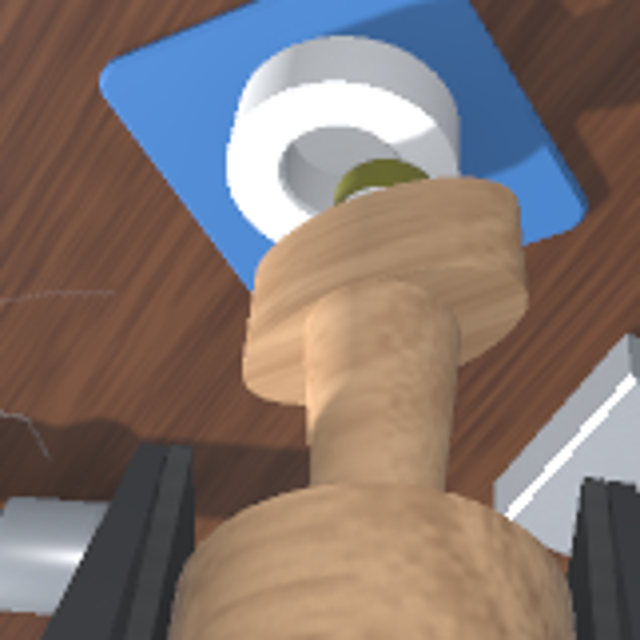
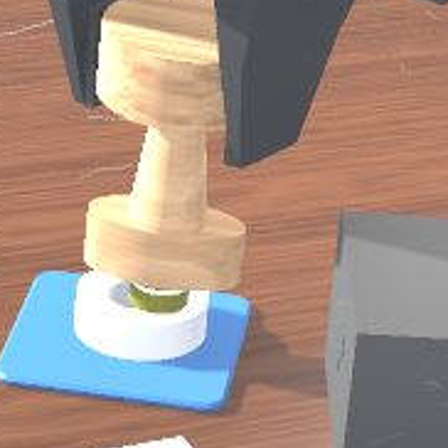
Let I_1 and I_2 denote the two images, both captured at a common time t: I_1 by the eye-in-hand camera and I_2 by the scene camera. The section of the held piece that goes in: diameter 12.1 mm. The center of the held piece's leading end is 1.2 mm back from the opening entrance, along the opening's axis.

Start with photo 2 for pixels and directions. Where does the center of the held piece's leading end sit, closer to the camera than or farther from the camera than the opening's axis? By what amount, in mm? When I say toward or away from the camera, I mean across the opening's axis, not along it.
5 mm closer
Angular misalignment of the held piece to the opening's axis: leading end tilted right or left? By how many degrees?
1.8° left
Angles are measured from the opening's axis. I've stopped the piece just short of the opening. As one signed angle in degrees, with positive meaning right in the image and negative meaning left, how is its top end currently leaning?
1.8°
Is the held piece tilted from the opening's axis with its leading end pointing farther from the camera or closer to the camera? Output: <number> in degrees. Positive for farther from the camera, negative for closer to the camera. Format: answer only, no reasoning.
+1.4
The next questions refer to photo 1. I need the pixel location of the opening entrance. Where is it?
(342, 175)
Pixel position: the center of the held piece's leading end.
(386, 196)
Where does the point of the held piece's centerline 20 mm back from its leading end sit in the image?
(382, 346)
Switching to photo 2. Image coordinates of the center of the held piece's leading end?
(158, 299)
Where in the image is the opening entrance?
(142, 293)
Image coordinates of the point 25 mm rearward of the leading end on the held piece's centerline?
(170, 190)
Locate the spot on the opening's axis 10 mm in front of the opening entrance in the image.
(145, 249)
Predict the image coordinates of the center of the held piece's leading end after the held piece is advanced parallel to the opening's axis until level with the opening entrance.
(157, 305)
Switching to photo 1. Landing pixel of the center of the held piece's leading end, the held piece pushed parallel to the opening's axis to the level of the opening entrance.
(387, 189)
